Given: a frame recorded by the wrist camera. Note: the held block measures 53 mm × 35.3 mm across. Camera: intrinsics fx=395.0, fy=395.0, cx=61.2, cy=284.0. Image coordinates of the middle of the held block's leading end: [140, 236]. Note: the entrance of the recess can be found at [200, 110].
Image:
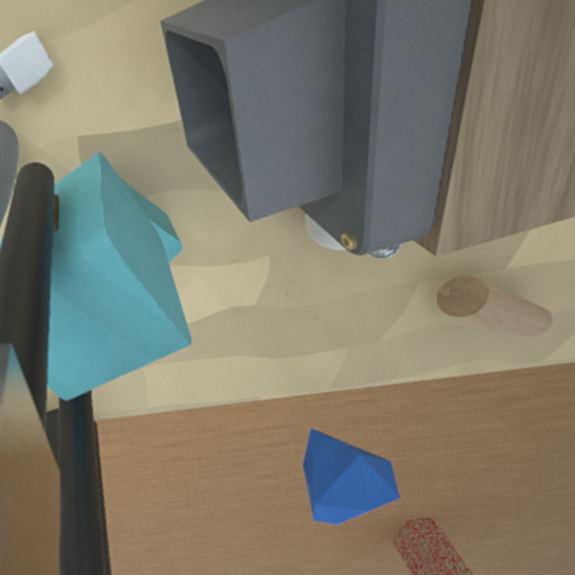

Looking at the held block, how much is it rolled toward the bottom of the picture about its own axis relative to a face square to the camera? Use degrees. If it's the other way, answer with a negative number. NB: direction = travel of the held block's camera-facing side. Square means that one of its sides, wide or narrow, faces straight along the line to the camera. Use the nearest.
28
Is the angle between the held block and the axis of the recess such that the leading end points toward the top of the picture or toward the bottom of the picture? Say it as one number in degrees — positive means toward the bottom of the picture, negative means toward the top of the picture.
-13
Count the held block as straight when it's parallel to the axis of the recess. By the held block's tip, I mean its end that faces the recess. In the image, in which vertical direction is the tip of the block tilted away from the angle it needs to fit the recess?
Up
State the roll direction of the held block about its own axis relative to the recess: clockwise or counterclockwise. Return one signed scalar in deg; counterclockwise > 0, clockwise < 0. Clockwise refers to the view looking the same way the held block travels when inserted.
3
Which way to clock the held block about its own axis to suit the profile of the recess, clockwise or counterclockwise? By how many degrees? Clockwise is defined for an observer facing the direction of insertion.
3° clockwise
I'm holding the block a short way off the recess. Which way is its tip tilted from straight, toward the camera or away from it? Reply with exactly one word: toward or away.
toward
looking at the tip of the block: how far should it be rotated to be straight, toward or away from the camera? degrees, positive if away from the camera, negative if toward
+9°
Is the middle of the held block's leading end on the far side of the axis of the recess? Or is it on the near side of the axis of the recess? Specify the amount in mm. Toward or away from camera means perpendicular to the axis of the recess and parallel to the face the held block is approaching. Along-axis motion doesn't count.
27.8 mm to the near side
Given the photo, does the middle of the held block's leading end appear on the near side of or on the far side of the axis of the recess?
near side
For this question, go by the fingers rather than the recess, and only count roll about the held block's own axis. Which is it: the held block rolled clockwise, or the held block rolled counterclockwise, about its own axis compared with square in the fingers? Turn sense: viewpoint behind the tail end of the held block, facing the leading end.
counterclockwise
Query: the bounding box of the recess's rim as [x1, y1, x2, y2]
[162, 28, 245, 212]
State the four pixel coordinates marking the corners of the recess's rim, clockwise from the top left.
[162, 28], [222, 50], [245, 212], [187, 143]
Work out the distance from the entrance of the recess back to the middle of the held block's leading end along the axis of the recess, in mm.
27.2
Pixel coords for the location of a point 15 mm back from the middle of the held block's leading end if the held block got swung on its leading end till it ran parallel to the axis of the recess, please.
[84, 255]
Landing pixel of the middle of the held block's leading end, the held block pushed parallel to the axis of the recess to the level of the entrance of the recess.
[253, 196]
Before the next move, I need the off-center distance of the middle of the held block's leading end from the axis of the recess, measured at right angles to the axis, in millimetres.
37.7
